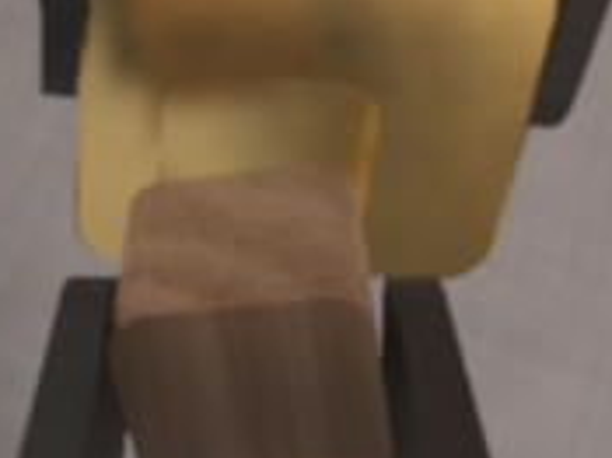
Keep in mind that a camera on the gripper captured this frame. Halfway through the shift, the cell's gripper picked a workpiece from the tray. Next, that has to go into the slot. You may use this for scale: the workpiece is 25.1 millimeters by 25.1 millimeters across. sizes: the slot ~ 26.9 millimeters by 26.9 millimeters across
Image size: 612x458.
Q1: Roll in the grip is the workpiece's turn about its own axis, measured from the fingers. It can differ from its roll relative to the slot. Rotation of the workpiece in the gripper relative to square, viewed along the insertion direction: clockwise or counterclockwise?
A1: Counterclockwise
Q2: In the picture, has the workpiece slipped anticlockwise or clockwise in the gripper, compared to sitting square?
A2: anticlockwise
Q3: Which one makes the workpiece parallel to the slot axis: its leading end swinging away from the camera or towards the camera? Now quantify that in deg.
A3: Towards, 2°
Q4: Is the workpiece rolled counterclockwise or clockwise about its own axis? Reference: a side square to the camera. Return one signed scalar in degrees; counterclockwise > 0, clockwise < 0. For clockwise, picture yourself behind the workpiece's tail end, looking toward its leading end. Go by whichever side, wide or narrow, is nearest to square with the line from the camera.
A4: 8
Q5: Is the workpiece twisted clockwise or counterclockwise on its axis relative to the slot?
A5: Counterclockwise
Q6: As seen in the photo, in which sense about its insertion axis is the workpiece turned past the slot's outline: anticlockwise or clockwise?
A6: anticlockwise
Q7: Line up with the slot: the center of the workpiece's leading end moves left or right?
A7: Right
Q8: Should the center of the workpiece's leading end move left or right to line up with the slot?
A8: Right
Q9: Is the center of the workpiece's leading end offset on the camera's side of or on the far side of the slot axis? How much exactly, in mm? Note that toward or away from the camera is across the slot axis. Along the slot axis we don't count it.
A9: Camera's side, 1 mm
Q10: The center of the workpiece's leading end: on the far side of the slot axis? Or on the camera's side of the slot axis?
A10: Camera's side
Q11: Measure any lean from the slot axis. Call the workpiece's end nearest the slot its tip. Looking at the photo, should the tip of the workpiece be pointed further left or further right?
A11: It should be pointed further left.
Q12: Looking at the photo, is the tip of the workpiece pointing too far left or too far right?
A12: It's pointing too far right.
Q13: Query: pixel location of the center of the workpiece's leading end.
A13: x=252, y=265
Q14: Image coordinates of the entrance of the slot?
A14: x=264, y=168
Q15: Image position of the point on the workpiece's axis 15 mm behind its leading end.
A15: x=253, y=362
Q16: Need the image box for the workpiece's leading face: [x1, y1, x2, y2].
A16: [121, 159, 376, 360]
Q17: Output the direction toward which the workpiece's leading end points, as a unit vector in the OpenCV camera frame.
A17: [0.05, -0.44, 0.90]
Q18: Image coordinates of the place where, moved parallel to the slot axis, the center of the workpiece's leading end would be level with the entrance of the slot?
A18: x=241, y=165
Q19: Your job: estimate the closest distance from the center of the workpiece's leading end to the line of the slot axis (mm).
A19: 3 mm
